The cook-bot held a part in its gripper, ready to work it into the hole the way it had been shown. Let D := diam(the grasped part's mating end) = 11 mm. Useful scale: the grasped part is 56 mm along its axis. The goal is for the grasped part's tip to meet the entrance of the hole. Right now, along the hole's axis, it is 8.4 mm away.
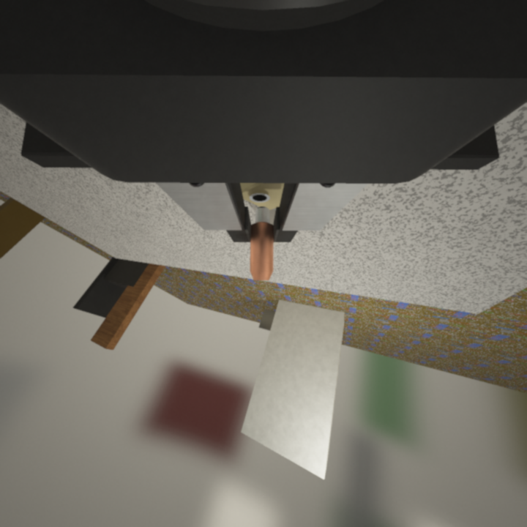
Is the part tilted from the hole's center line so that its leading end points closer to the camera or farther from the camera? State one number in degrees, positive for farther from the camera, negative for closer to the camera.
-1
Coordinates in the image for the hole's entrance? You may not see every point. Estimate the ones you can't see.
(259, 198)
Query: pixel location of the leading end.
(262, 208)
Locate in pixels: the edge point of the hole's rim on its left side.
(252, 197)
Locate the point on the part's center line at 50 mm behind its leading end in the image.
(261, 272)
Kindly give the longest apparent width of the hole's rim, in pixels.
14 px
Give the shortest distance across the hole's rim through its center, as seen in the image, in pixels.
7 px
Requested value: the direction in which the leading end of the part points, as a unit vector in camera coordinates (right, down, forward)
[0.02, -1.00, 0.09]
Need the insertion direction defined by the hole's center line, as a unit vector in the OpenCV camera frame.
[0.00, -0.99, 0.11]
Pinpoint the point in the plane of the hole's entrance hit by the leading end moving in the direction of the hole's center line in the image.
(262, 198)
